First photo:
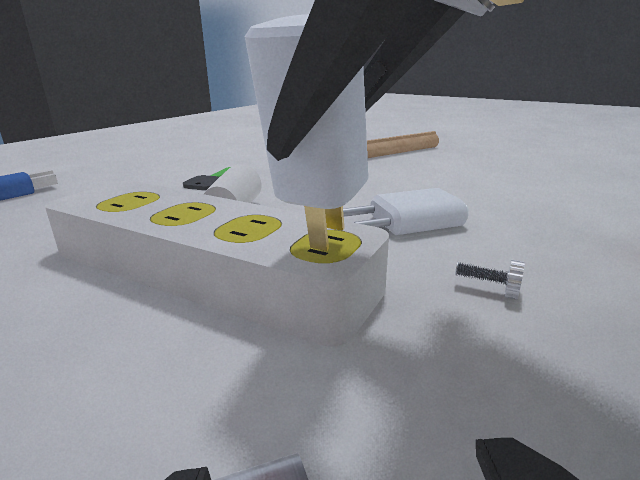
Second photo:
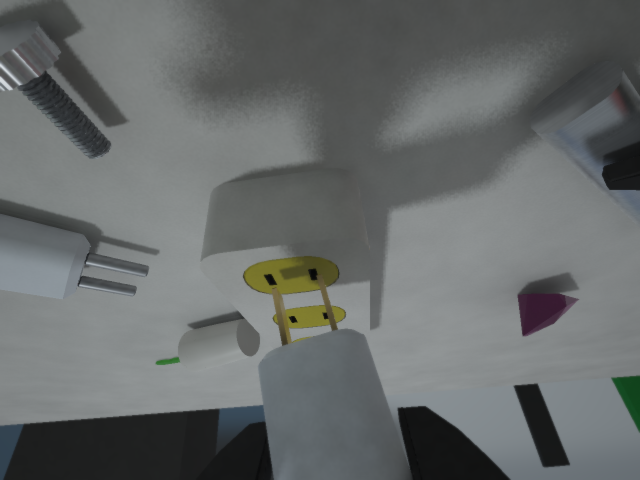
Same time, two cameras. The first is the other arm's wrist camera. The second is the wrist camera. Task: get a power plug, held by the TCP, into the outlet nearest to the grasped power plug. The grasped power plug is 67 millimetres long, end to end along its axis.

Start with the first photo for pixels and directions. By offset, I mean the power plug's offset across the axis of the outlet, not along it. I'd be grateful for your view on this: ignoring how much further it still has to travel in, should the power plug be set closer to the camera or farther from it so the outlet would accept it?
farther
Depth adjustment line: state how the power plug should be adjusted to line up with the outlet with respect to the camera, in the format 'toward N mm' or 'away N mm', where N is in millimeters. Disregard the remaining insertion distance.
away 2.7 mm
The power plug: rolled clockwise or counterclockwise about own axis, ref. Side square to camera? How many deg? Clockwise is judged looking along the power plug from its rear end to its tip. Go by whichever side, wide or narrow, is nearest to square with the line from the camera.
Clockwise, 29 degrees
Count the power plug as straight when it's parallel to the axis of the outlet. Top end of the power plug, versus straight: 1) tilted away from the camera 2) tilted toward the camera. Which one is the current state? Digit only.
2
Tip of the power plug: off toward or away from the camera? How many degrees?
Away, 9°
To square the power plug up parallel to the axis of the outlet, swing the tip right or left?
Left
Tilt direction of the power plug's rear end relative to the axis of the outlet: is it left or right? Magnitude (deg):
Left, 5 degrees
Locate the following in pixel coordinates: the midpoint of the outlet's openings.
[326, 244]
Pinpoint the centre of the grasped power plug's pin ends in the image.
[327, 238]
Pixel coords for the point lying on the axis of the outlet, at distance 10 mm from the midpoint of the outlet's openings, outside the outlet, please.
[326, 218]
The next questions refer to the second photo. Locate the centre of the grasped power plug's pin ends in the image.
[298, 285]
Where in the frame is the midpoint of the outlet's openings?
[292, 277]
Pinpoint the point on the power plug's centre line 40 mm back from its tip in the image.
[338, 448]
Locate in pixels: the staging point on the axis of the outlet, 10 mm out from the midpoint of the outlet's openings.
[292, 309]
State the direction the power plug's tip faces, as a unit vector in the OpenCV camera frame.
[-0.25, -0.81, 0.53]
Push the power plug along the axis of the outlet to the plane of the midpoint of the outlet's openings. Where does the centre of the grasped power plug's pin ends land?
[298, 273]
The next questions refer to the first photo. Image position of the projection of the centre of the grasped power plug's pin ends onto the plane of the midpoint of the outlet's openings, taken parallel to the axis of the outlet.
[327, 248]
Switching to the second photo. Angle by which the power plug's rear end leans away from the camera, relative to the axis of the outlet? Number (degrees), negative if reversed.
-1
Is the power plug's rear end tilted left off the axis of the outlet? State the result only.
No
